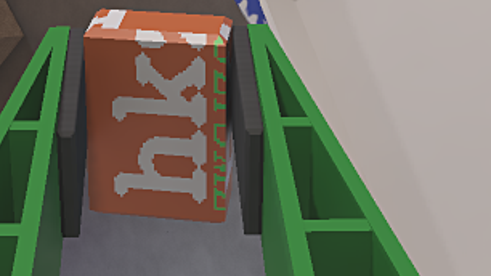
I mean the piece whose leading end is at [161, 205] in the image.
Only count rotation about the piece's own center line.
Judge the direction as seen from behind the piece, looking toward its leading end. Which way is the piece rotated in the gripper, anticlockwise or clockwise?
clockwise

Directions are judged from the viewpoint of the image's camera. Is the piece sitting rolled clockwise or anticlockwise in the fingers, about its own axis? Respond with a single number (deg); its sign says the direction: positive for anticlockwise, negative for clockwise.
-10

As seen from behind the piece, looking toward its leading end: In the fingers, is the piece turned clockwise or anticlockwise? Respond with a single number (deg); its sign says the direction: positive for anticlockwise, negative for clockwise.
-10

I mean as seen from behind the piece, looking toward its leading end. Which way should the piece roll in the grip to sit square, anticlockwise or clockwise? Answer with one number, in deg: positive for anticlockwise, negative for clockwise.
+10
